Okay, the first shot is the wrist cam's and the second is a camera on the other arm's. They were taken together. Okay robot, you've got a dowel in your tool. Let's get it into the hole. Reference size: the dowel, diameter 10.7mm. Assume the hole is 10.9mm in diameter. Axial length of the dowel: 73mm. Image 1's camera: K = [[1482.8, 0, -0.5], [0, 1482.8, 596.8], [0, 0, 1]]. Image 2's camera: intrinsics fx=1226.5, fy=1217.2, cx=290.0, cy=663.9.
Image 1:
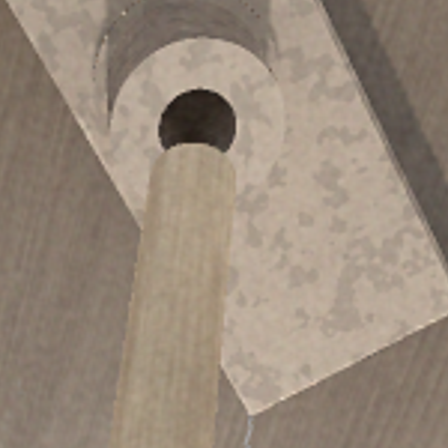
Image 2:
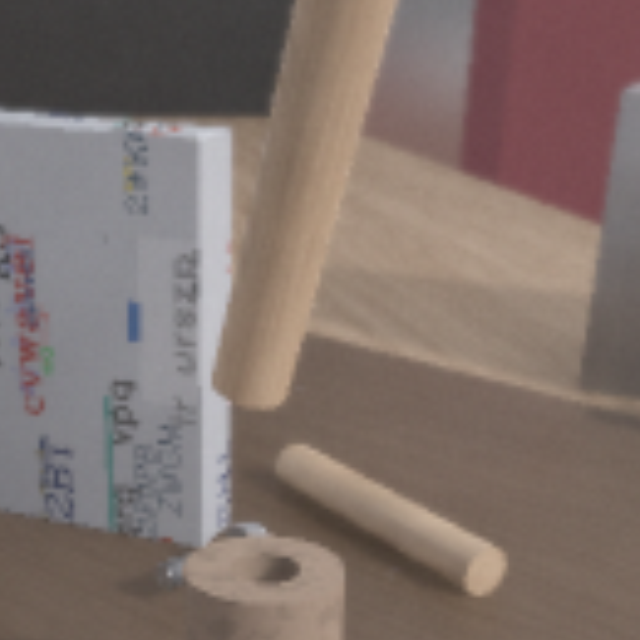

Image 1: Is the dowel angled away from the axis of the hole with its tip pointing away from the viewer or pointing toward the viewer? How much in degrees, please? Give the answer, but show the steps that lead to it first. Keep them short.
Tip at (192, 180)
30 mm back along its center line: (173, 340)
If it were straight, that would be at (213, 268)
The difference has a component of 64.4 px away from the viewer
At about 8.56 px/mm, that's 64.4 / 8.56 = 7.5 mm
Its rear end leans asin(7.5 / 30) = 14° that way, so its tip points toward the viewer
Answer: 14° toward
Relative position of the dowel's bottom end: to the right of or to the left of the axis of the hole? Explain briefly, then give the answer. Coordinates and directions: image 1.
Tip at (192, 180), hole at (197, 128)
Gap along the axis ≈ 28.5 mm
Pushed straight in, it lands at (178, 116)
Its miss has a component of 16.1 px to the left
Scale that way ≈ 7.28 px/mm
Offset = 16.1 / 7.28 = 2.2 mm
Answer: Left
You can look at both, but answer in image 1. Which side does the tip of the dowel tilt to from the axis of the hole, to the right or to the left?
Right
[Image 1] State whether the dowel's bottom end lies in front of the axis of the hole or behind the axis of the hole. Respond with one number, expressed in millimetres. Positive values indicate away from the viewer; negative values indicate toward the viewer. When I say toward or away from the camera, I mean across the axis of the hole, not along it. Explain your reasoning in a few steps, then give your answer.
Image 1: tip at (192, 180), hole at (197, 128)
Image 2: tip at (248, 386), hole at (264, 568)
Let g be the gap along the axis, d the offset away from image 1's camera, and s the offset to the right in image 1
s ≈ -2.2 mm
In image 1 it looks 5.8 mm out along the axis: 0.28 g + 0.96 d + 0.02 s = 5.8
In image 2 it looks 25.1 mm out along the axis: 0.91 g - 0.09 d + 0.41 s = 25.1
Solving: g = 28.4 mm, d = -2.2 mm
Answer: -2.2
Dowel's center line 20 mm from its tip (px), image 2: (282, 253)
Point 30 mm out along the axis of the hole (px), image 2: (269, 372)
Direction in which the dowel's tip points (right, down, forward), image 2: [-0.24, 0.69, 0.68]
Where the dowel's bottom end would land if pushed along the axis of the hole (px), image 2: (246, 572)
